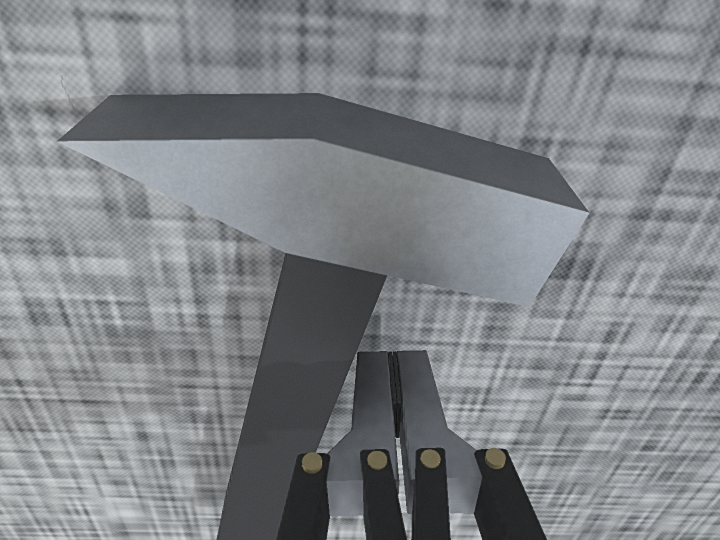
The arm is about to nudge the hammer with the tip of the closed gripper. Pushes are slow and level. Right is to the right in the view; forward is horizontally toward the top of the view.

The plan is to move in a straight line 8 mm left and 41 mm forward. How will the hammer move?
It slides, and turns clockwise by about 20° (seen from above).

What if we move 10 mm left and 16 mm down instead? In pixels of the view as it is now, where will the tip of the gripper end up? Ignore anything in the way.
[357, 332]

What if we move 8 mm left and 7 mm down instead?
[364, 352]

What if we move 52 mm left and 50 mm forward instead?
[186, 231]

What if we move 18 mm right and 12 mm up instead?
[457, 400]

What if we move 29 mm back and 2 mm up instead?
[388, 435]
